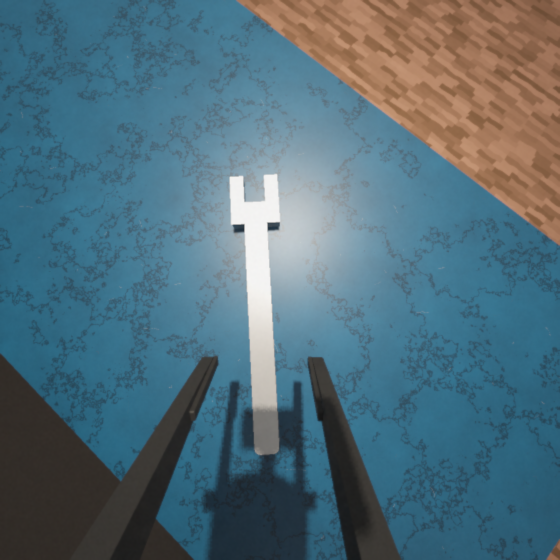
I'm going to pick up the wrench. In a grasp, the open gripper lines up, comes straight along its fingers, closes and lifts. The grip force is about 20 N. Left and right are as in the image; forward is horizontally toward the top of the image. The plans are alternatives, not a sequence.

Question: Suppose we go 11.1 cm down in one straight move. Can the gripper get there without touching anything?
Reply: No.

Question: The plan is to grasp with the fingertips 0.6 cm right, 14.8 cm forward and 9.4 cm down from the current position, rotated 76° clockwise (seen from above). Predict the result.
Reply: A finger hits the wrench on the way in.

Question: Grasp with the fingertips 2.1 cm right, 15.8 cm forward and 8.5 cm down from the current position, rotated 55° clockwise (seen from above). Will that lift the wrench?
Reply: No.

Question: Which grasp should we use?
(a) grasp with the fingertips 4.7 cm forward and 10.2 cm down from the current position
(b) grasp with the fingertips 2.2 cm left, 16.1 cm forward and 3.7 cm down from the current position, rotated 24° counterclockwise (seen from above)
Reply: (a)

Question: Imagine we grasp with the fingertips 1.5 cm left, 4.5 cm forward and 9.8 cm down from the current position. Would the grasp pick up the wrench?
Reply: Yes
